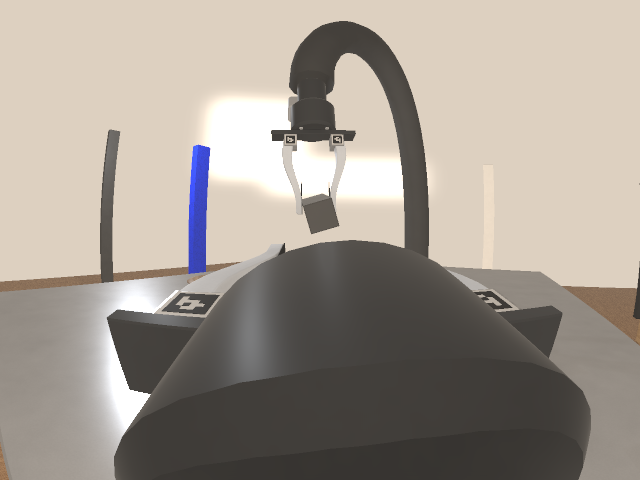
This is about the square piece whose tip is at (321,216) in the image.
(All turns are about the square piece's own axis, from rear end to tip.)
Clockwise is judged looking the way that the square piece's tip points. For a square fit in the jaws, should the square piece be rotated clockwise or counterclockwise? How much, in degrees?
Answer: 16° counterclockwise
